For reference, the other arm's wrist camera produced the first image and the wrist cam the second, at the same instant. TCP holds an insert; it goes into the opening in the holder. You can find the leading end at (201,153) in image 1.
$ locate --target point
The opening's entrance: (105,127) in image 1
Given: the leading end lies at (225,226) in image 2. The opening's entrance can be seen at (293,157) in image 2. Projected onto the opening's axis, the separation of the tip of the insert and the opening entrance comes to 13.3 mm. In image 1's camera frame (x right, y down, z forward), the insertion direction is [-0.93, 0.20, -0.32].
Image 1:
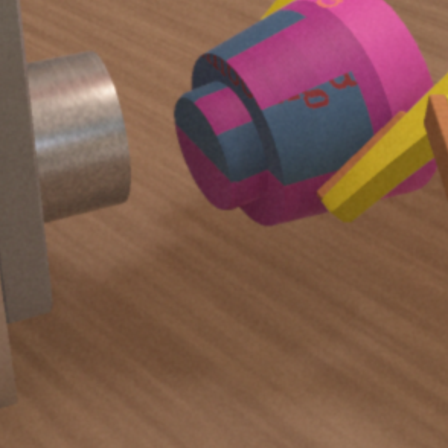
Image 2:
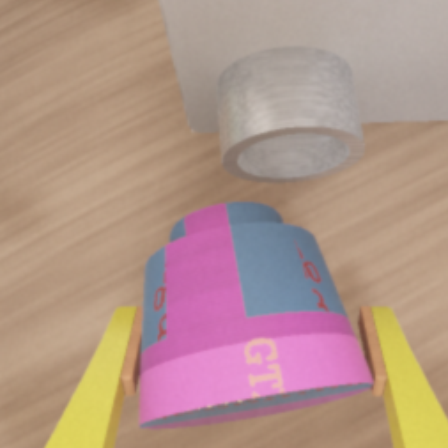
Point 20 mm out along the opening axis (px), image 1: (203,105)
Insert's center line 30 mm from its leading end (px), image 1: (341,97)
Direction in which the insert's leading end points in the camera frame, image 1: [-0.88, 0.33, -0.33]
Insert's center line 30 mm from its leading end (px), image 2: (251,377)
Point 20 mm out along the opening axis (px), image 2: (304,253)
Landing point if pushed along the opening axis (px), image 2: (220,163)
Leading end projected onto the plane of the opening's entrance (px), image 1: (131,170)
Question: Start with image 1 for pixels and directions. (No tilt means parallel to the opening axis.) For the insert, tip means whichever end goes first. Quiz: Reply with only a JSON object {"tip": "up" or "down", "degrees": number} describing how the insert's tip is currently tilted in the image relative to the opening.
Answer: {"tip": "down", "degrees": 8}
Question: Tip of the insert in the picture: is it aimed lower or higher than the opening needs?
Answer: lower
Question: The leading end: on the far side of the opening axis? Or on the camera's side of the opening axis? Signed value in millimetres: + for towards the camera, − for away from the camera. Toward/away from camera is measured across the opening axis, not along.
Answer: 12
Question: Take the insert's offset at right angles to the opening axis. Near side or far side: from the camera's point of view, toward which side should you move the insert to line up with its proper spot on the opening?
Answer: Far side
